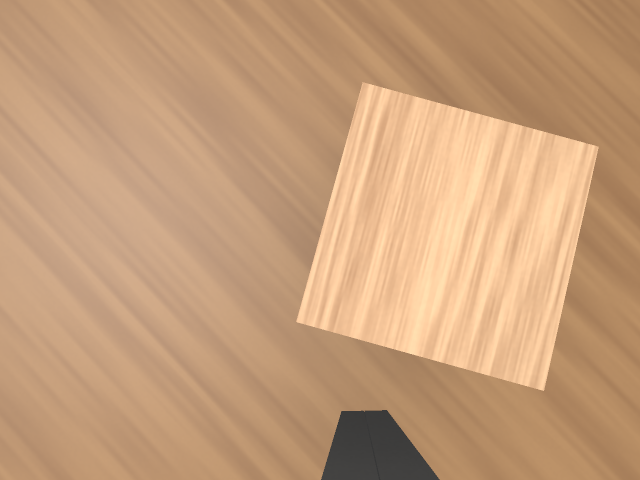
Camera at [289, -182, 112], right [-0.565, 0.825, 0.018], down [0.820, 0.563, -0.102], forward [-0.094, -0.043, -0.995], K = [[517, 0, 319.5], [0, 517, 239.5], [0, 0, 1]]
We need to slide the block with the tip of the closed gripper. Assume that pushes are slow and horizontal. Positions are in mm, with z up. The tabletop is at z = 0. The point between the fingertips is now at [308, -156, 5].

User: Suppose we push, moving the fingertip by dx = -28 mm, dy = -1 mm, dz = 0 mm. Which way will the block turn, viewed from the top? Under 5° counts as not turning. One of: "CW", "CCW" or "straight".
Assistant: CCW

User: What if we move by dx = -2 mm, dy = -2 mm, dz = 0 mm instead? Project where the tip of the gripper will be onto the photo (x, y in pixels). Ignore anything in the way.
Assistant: [362, 426]

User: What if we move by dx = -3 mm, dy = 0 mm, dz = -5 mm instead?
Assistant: [368, 421]
